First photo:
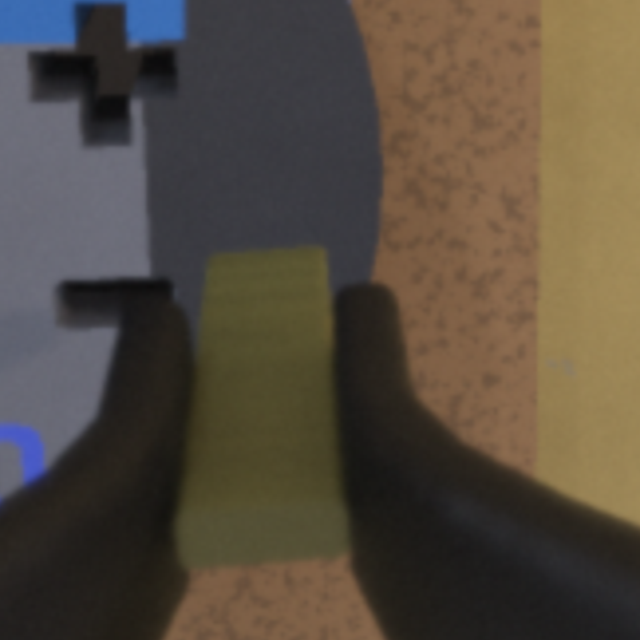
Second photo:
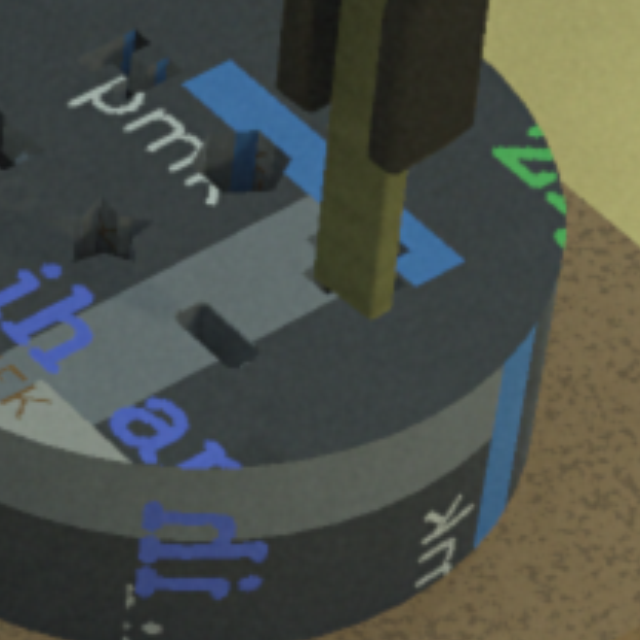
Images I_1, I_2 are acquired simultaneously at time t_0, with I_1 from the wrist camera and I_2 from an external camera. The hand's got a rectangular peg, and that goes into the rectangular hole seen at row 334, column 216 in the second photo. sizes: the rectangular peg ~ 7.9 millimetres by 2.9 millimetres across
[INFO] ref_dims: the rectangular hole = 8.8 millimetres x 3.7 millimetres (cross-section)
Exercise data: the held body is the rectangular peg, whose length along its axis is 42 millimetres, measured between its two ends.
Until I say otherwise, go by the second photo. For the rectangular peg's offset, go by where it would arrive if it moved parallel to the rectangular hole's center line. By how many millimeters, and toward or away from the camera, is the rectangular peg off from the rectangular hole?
4.0 mm toward the camera.
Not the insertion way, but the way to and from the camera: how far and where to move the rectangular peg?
4.0 mm farther from the camera
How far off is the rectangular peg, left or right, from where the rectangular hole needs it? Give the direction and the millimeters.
11.7 mm right
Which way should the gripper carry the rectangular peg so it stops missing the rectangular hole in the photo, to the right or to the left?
It should carry it to the left.
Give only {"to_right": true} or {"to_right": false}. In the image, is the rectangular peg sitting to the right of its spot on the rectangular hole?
{"to_right": true}
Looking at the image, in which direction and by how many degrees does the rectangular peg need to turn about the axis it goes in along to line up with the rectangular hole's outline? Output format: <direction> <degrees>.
clockwise 3
